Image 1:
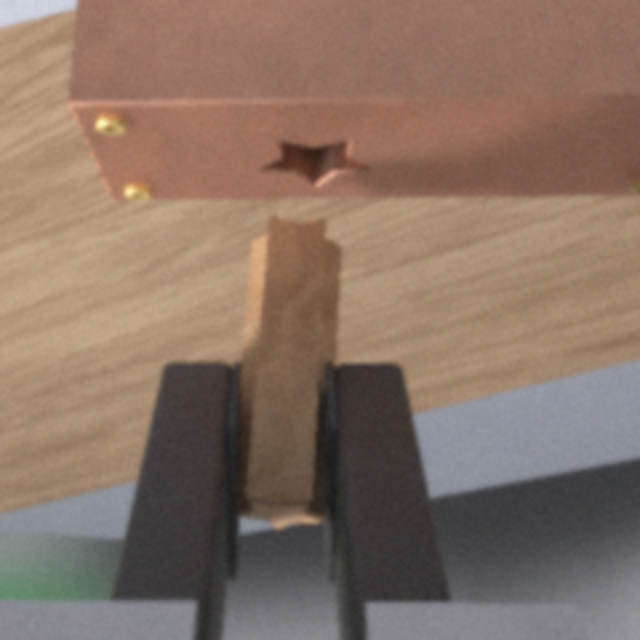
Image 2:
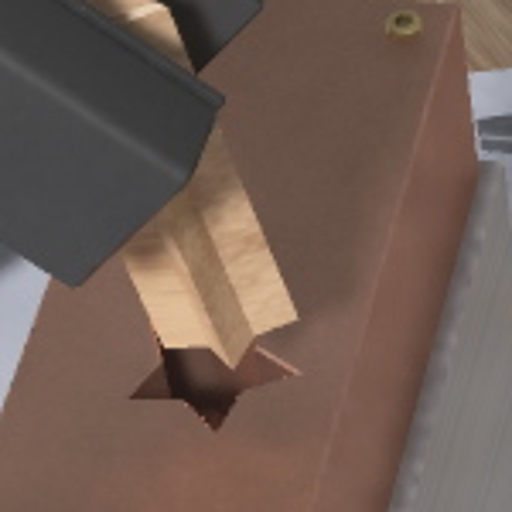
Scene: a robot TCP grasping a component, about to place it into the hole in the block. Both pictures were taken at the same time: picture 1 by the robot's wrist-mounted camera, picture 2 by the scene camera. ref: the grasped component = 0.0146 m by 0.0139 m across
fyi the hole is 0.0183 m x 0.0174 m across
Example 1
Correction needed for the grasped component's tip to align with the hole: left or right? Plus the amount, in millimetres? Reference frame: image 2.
3.3 mm left

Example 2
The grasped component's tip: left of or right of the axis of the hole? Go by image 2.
Right

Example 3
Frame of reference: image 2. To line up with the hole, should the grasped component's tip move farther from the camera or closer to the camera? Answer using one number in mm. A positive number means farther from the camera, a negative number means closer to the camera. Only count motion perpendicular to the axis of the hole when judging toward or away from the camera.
+4.5

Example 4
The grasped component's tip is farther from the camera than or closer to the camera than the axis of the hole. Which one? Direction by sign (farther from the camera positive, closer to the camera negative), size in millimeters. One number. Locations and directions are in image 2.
-4.5

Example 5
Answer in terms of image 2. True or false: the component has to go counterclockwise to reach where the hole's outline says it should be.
True.
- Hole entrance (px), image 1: x=314, y=162
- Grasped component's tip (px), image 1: x=297, y=233
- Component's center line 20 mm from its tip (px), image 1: x=289, y=346
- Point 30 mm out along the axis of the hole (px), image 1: x=315, y=342
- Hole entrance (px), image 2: x=209, y=364
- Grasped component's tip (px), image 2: x=232, y=321
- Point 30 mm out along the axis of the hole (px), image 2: x=167, y=164
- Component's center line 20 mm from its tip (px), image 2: x=174, y=190
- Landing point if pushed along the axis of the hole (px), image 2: x=245, y=388
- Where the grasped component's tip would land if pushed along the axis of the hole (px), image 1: x=297, y=174

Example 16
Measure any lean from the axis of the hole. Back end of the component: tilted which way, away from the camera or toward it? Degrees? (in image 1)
Toward the camera, 8°

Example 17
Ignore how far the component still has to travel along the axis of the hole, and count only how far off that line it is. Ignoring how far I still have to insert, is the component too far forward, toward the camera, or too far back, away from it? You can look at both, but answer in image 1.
It's too far back.
